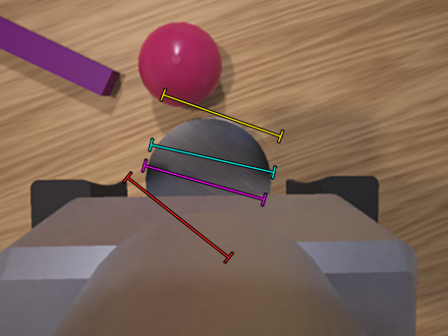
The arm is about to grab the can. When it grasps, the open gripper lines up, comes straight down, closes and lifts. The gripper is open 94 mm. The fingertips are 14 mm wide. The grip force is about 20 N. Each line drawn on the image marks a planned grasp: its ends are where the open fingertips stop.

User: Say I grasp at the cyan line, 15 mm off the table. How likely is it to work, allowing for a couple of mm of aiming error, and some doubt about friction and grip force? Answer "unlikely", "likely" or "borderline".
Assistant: likely
